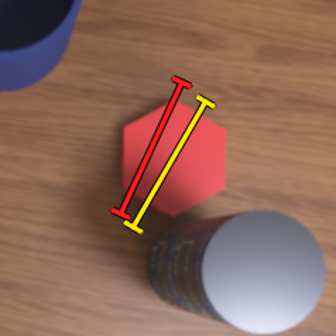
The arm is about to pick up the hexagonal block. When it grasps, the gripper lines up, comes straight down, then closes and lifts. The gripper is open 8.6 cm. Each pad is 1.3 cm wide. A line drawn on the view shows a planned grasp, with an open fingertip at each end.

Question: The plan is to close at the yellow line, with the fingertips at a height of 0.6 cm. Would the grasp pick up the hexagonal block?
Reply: Yes
